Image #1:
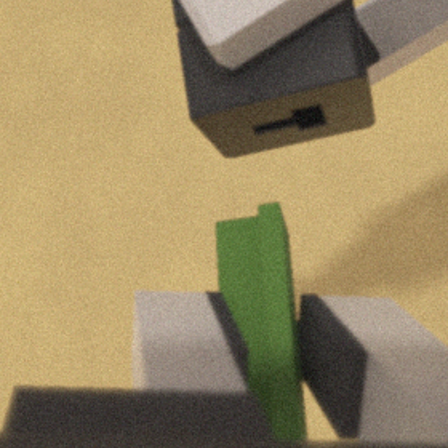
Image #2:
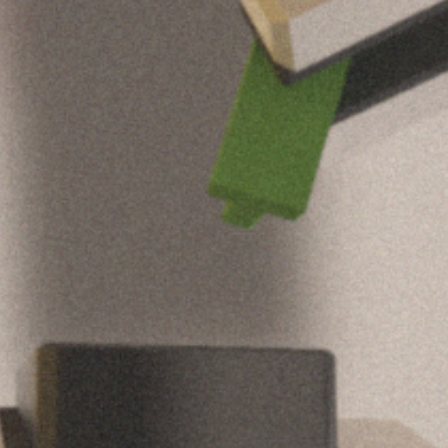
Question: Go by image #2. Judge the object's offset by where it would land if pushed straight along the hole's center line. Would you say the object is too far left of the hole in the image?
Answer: No

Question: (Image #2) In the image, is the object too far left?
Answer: No

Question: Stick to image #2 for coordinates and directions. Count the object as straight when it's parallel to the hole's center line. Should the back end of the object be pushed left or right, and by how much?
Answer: Left, 16°

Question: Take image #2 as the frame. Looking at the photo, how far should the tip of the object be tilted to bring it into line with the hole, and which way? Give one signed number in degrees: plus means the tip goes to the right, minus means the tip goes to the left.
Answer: 16°

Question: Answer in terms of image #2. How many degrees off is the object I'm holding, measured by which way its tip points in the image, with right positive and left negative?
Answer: -16°

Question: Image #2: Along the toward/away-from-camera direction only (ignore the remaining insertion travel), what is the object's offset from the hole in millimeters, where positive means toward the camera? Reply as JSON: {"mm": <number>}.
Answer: {"mm": -8.5}

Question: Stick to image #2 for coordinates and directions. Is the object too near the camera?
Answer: No

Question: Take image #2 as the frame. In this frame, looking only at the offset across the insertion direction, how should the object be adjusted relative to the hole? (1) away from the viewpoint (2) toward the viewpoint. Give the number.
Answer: 2

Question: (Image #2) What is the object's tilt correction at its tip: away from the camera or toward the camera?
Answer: The tip needs 6° away from the camera.

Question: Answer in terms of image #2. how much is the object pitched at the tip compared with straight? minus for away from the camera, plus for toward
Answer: +6°

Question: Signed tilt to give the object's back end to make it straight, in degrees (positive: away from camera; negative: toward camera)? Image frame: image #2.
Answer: -6°
